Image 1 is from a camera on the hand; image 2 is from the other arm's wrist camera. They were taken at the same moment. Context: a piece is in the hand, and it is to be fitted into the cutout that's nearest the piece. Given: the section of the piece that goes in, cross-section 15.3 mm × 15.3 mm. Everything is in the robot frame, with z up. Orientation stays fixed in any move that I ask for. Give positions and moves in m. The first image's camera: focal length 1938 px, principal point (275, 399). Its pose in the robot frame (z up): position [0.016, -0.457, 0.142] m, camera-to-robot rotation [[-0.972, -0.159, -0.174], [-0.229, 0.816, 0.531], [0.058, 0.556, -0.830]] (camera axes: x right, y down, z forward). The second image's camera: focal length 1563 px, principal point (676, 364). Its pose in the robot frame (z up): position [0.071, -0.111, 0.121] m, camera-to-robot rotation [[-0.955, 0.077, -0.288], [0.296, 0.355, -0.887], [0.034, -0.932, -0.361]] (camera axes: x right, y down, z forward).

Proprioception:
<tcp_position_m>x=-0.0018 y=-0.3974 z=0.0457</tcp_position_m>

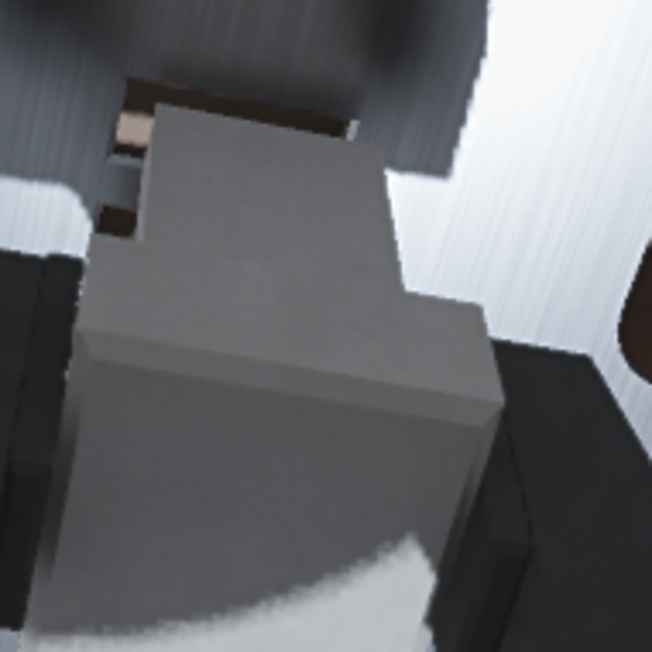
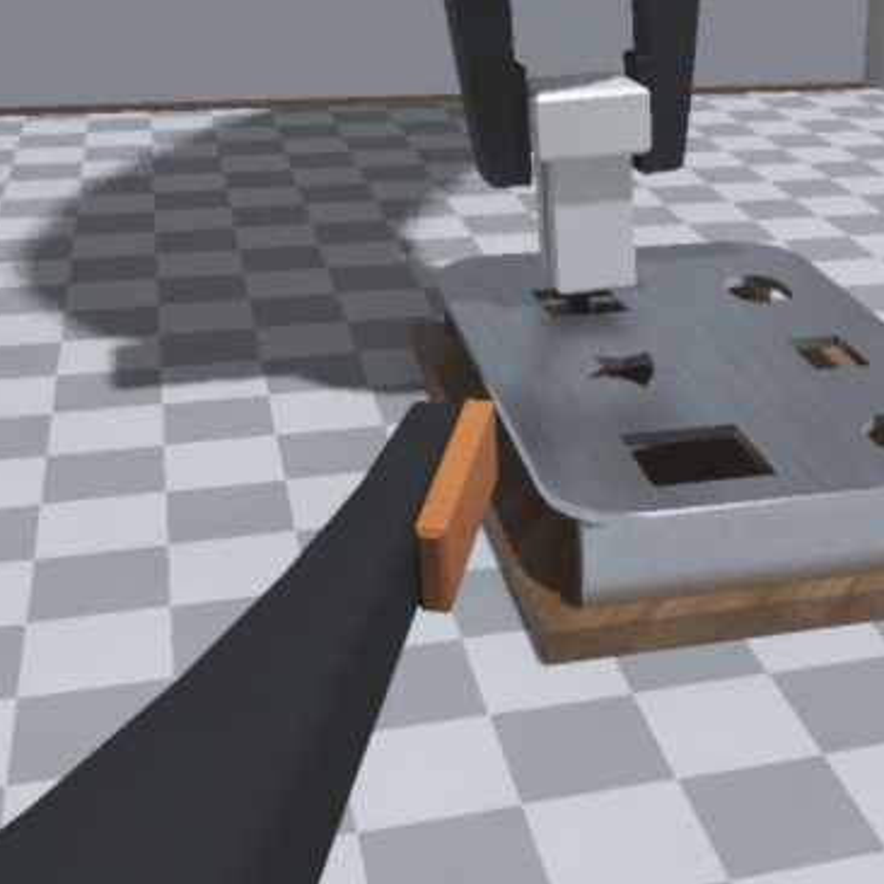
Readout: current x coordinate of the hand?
-0.0018
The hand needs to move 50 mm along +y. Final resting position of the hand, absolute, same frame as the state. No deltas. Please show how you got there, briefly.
Now at x=-0.0018 y=-0.3974 z=0.0457
Move by x=0.0000 y=0.0500 z=0.0000
x: -0.0018 + 0.0000 = -0.0018
y: -0.3974 + 0.0500 = -0.3474
z: 0.0457 + 0.0000 = 0.0457
Final answer: x=-0.0018 y=-0.3474 z=0.0457
